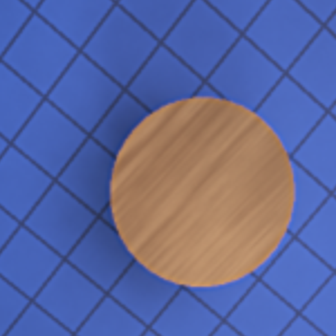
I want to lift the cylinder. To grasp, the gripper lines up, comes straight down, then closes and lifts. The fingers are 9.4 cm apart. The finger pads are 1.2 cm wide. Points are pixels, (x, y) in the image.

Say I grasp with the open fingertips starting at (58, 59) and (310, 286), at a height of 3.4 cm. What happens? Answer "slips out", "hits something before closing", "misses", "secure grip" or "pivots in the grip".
secure grip
